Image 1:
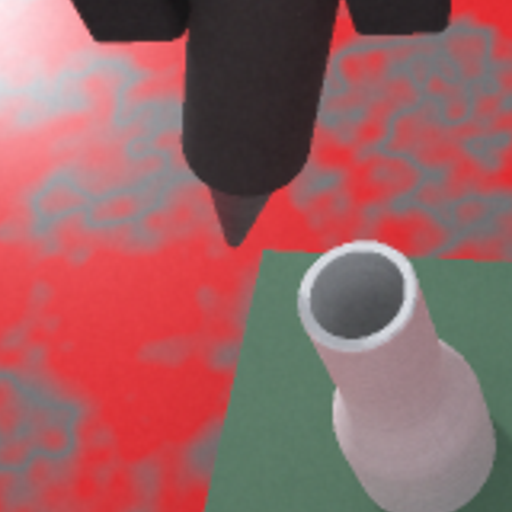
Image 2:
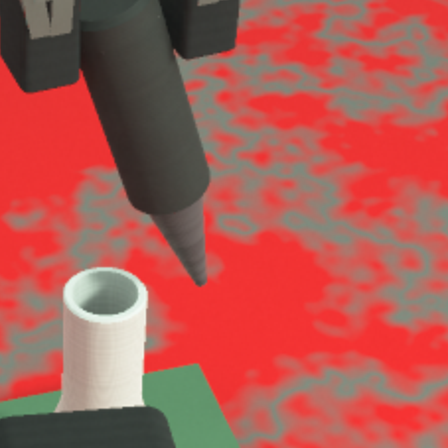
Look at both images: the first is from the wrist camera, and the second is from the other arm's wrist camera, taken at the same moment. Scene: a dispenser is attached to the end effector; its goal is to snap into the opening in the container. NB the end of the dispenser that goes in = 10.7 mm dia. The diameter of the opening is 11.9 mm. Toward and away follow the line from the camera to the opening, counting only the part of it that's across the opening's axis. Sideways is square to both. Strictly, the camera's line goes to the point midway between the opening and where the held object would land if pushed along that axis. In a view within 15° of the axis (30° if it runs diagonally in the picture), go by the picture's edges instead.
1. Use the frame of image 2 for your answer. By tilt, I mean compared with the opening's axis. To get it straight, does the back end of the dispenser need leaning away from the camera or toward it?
Away from the camera
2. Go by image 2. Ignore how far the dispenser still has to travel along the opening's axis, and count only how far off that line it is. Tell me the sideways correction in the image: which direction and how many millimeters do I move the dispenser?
Left, 16.6 mm
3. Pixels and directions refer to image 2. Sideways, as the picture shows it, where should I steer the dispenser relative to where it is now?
Further left
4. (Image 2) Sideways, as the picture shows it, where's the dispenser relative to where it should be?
Too far right
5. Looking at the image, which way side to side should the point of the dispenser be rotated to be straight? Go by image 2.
Left
